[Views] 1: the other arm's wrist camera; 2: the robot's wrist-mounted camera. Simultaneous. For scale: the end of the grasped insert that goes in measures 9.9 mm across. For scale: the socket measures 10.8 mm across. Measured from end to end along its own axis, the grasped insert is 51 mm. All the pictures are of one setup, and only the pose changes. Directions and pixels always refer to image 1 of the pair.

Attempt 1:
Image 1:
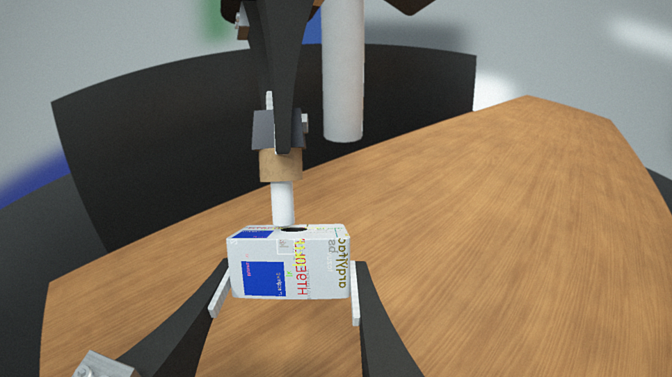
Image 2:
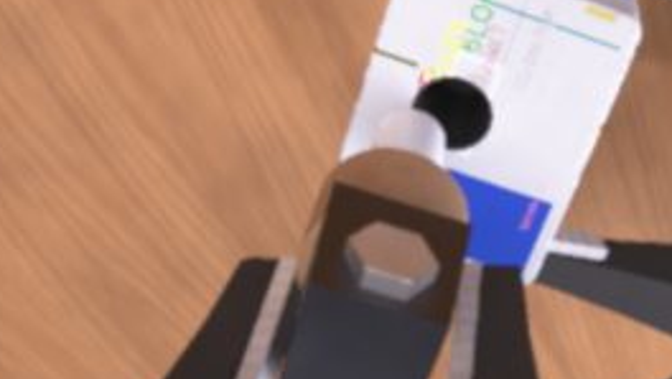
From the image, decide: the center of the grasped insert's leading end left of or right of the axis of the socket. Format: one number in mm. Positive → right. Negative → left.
-4.4
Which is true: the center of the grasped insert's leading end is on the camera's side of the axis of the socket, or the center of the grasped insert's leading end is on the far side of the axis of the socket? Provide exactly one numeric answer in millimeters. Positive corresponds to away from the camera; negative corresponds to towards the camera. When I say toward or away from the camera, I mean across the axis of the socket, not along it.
5.0
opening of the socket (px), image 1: (294,229)
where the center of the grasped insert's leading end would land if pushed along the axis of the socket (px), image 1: (284,227)
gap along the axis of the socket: 1.8 mm

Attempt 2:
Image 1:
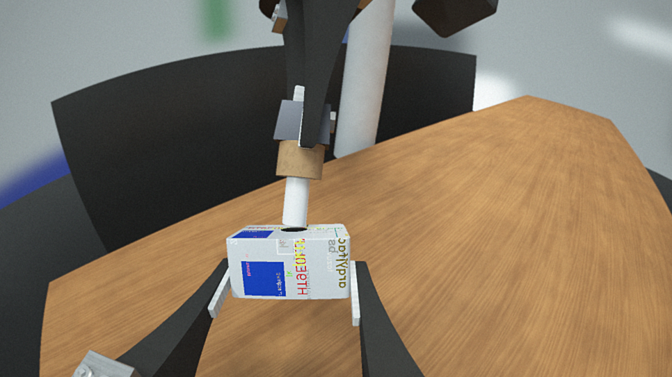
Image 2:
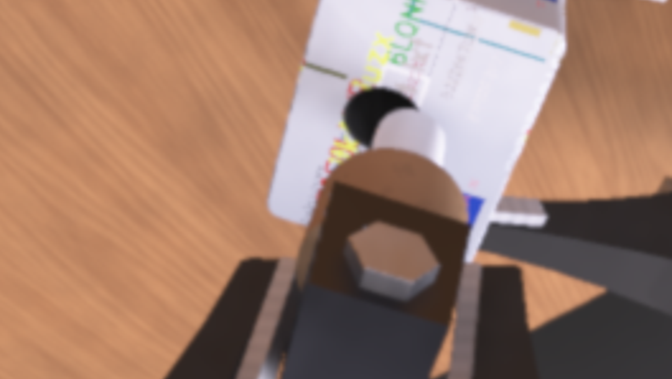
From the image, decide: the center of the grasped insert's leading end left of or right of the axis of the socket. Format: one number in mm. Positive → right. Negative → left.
0.1
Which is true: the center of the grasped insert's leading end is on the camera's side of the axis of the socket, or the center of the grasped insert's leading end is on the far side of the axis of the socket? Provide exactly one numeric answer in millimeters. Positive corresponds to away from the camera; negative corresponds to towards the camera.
-4.6
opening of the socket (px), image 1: (294,229)
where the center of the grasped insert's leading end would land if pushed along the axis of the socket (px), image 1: (294,231)
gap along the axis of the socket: 2.9 mm

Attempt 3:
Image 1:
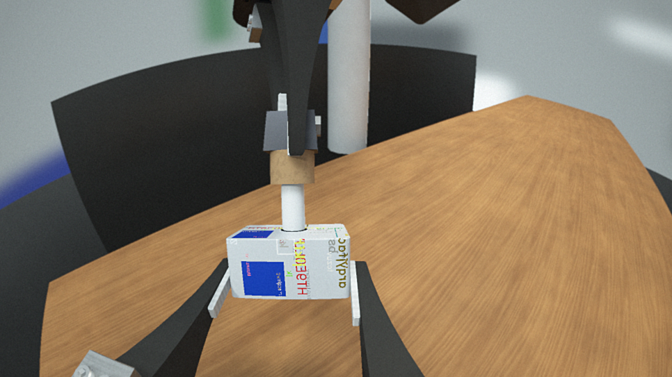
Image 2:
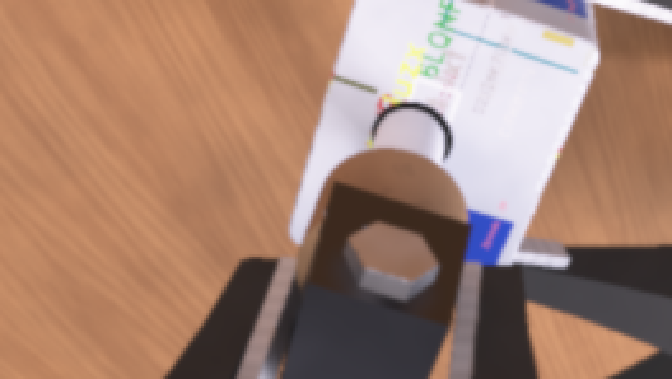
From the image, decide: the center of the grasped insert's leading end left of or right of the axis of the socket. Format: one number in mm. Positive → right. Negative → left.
0.0
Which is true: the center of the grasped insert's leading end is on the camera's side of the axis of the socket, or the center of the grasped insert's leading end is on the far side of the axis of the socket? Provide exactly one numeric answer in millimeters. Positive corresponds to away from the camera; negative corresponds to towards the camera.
0.1
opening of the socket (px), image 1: (294,229)
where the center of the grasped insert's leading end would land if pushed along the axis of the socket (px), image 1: (293,229)
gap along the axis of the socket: 0.2 mm

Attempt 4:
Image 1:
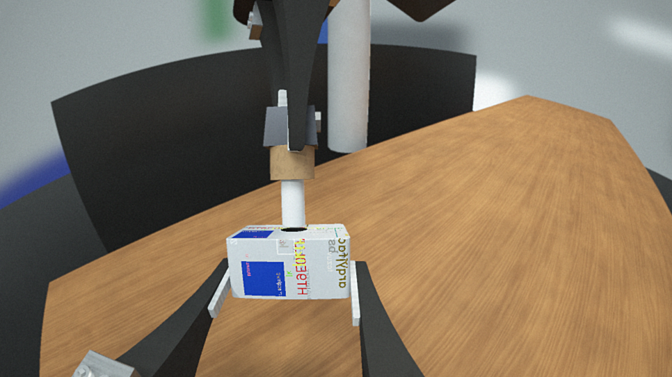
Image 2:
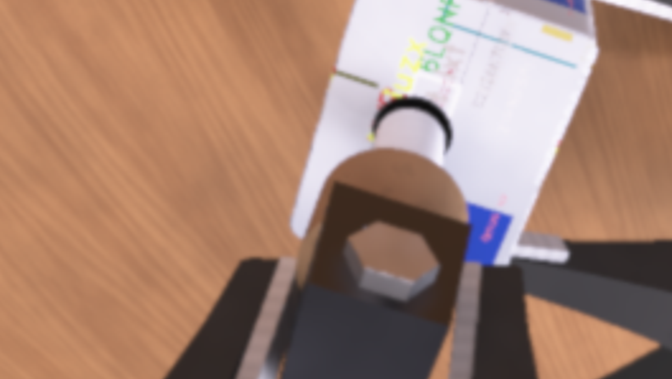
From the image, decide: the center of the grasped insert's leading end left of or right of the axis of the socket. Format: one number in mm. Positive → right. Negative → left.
0.0
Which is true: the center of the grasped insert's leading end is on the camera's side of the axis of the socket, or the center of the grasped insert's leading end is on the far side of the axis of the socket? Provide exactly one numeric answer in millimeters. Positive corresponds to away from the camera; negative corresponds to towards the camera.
0.0
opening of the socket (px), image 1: (294,229)
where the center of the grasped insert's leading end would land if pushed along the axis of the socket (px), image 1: (294,229)
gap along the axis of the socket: 2.0 mm
